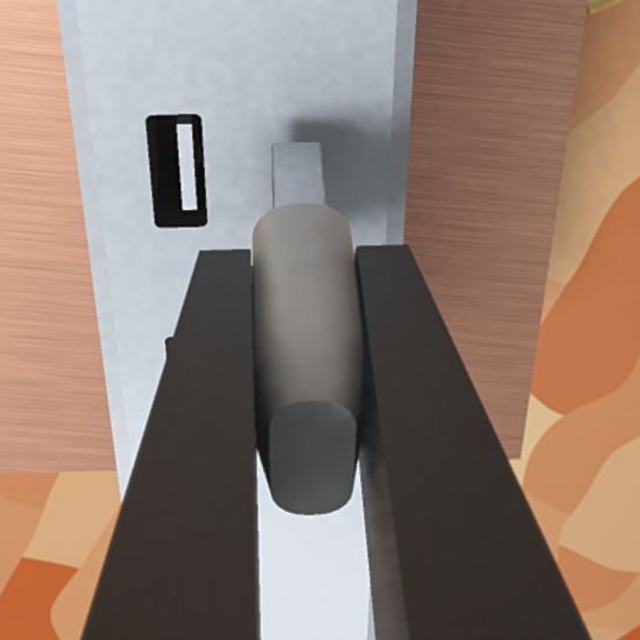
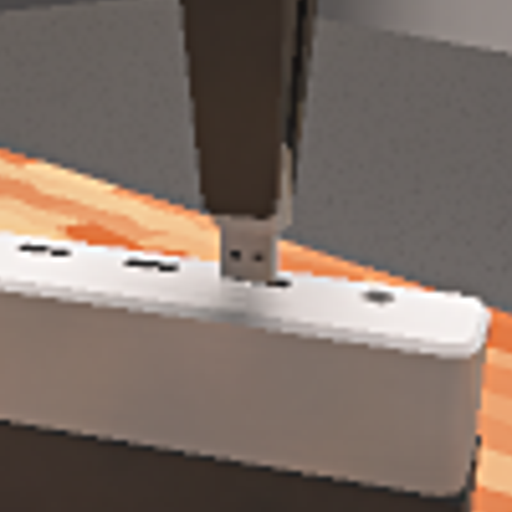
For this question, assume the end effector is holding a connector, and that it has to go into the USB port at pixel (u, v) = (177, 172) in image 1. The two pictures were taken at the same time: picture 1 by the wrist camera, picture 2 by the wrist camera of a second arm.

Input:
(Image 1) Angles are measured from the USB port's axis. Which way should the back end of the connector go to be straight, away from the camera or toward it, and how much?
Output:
Toward the camera, 2 degrees.
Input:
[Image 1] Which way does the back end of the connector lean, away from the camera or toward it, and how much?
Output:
Away from the camera, 2 degrees.
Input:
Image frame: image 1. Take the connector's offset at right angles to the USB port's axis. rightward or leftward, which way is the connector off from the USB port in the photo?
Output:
rightward
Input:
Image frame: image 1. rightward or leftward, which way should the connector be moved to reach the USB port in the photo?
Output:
leftward
